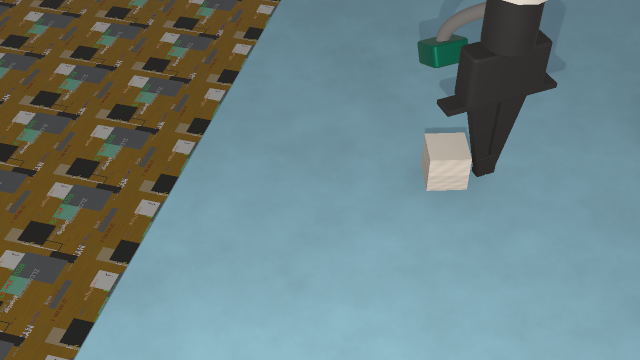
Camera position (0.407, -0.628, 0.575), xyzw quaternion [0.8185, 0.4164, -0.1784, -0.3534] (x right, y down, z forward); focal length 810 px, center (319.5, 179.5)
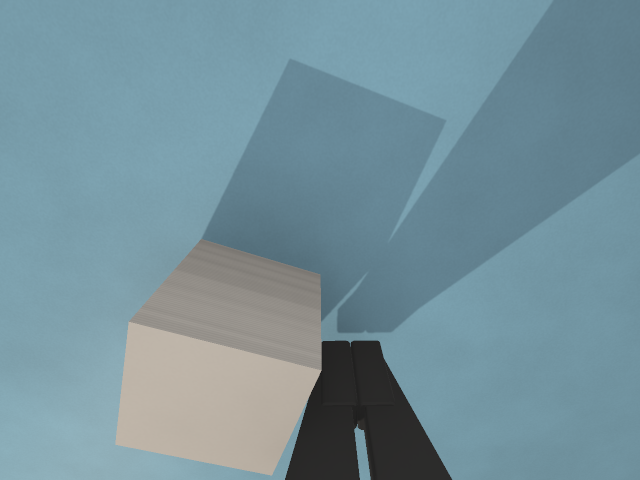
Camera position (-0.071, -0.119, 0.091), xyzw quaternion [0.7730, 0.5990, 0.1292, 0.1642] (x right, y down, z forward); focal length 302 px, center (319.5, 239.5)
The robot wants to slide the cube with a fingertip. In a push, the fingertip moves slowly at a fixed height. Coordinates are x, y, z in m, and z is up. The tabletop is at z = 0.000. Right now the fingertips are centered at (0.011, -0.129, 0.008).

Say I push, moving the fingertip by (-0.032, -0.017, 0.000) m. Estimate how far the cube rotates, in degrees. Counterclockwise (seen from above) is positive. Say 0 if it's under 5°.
28
